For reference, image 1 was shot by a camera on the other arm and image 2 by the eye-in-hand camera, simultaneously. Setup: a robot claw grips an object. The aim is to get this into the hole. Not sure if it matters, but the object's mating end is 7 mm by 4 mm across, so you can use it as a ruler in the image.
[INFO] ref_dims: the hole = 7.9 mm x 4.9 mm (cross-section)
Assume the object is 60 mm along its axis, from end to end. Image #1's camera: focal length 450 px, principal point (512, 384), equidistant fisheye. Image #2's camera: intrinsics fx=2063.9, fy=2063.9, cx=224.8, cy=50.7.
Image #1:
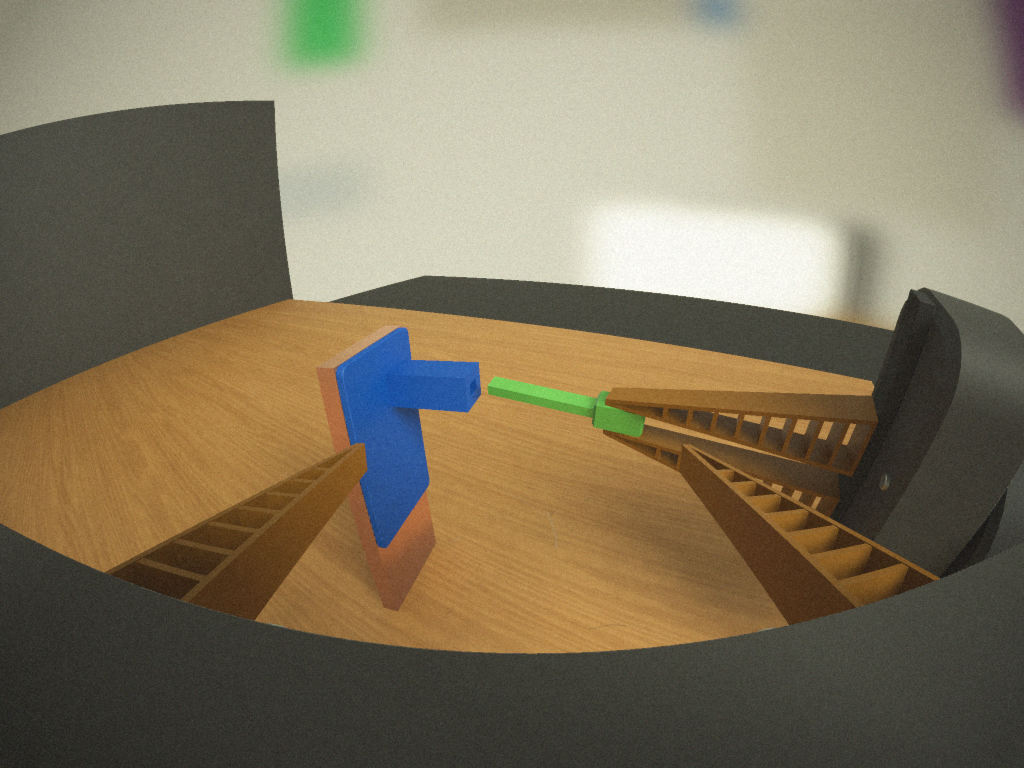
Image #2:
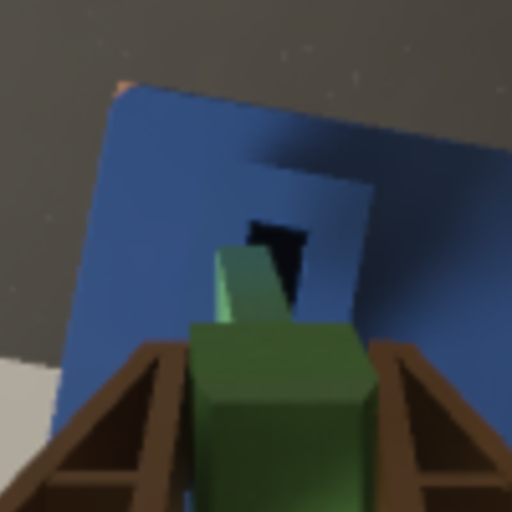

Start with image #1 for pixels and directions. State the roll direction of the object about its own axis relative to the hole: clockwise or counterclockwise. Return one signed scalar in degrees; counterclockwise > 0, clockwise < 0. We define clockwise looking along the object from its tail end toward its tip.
10
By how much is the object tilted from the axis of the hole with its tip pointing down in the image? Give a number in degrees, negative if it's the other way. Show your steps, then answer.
Tip at (491, 385)
50 mm back along its center line: (618, 413)
If it were straight, that would be at (621, 392)
The difference has a component of 21.2 px down in the image
At about 2.73 px/mm, that's 21.2 / 2.73 = 7.8 mm
Its tail end leans asin(7.8 / 50) = 9° that way, so its tip points up in the image
Final answer: -9
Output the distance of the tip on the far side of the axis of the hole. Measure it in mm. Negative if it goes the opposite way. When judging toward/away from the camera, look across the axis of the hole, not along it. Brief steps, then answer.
Tip at (491, 385), hole at (473, 386)
Gap along the axis ≈ 8.1 mm
Pushed straight in, it lands at (471, 384)
Its miss has a component of 2.0 px toward the camera
Scale that way ≈ 0.8 px/mm
Offset = 2.0 / 0.8 = 2.5 mm
Final answer: -2.5
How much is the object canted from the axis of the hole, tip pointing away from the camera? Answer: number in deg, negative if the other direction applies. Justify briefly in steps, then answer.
If it were straight, the object would be seen about 74° from end-on
It's seen about 70° from end-on
Its tail end leans 74 - 70 = 4° toward the camera, so its tip points away from the camera
Final answer: 4
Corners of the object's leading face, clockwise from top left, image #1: (494, 376), (495, 384), (487, 394), (487, 385)
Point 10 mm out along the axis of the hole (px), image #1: (497, 388)
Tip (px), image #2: (241, 289)
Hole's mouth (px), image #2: (272, 270)
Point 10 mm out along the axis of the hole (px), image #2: (268, 271)
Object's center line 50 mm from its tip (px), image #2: (276, 432)
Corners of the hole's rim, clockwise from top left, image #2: (252, 219), (308, 230), (292, 321), (235, 311)
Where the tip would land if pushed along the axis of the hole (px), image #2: (246, 288)
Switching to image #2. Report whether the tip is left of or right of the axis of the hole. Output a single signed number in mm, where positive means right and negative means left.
-2.2
